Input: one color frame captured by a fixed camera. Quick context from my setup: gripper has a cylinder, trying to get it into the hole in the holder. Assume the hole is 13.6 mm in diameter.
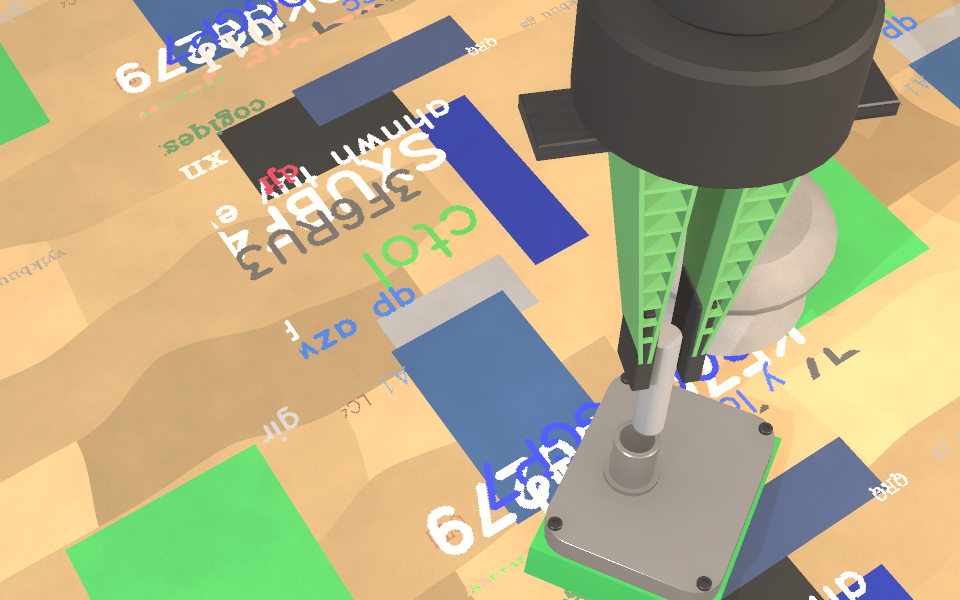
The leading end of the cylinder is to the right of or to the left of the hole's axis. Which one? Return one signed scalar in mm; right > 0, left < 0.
+2.9
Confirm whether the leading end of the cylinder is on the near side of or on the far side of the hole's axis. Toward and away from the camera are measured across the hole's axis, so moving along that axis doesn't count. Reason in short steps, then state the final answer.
Tip at (648, 422), hole at (637, 438)
Gap along the axis ≈ 1.2 mm
Pushed straight in, it lands at (647, 424)
Its miss has a component of 15.6 px to the far side
Scale that way ≈ 2.12 px/mm
Offset = 15.6 / 2.12 = 7.4 mm
Answer: Far side
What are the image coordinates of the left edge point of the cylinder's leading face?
(632, 419)
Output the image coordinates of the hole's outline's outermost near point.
(634, 452)
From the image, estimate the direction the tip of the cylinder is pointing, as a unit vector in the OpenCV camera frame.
[-0.02, 0.66, 0.75]
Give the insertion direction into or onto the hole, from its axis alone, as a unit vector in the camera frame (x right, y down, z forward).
[-0.02, 0.66, 0.75]
